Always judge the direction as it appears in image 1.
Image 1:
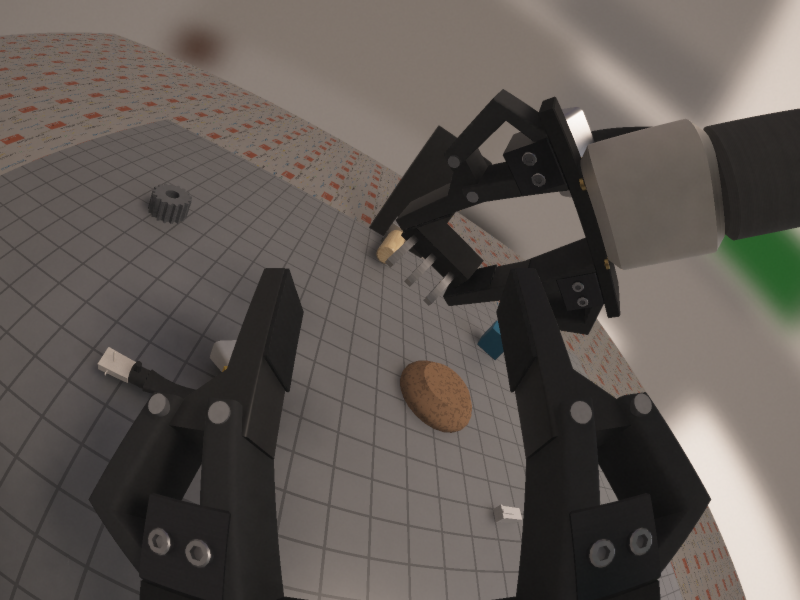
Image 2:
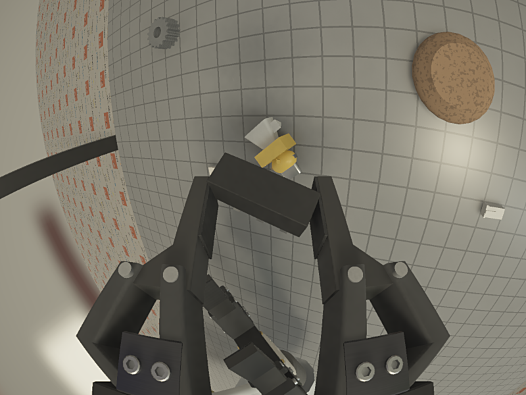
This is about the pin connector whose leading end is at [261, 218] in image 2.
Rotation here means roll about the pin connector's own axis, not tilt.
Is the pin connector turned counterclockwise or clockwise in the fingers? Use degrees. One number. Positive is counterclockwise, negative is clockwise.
25
